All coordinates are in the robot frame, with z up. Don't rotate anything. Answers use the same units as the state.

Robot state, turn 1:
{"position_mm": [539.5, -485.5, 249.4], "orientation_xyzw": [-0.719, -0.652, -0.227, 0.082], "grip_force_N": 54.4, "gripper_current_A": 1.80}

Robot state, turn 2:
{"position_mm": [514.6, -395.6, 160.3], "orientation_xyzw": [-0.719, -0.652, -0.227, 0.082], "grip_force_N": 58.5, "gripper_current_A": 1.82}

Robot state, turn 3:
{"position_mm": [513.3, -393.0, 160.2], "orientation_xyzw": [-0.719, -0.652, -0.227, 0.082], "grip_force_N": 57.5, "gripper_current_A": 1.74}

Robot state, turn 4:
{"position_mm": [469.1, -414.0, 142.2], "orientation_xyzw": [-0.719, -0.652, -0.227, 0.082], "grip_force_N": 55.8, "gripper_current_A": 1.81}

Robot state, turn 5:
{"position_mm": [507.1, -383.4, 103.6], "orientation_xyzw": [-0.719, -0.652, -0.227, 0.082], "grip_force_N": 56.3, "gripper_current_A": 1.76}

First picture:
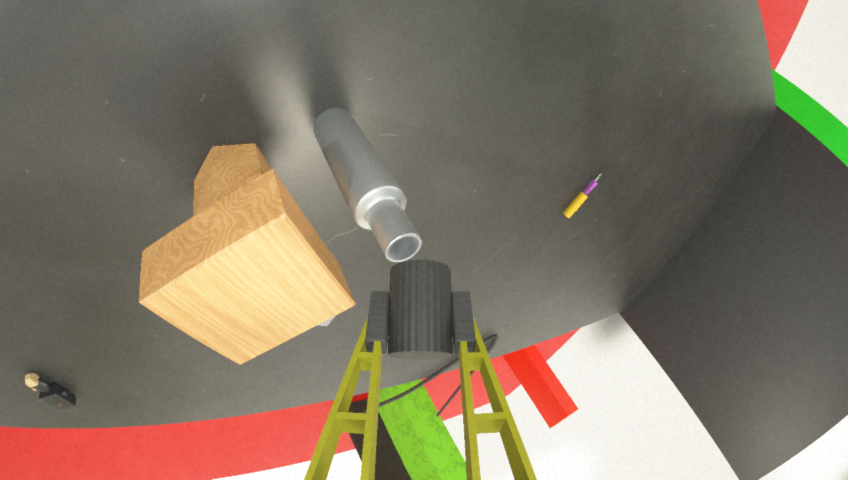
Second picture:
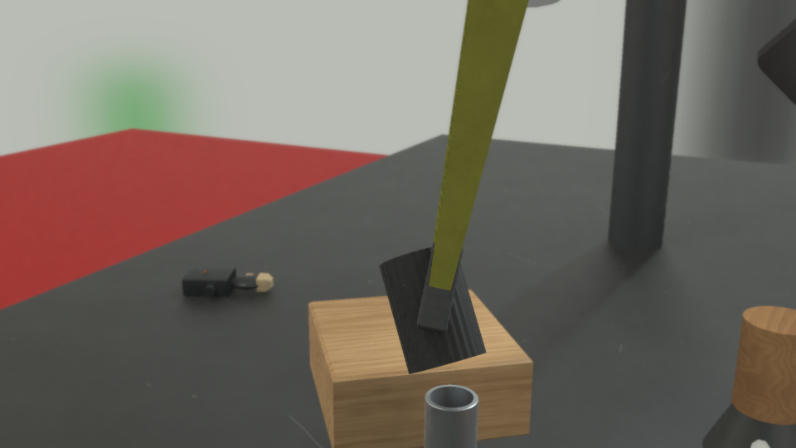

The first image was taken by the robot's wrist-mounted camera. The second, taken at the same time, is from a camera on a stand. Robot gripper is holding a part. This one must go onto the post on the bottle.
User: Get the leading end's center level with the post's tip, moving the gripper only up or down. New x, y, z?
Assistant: [507.1, -383.4, 93.9]
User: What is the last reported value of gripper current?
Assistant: 1.76 A
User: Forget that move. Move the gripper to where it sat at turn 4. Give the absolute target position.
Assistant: [469.1, -414.0, 142.2]
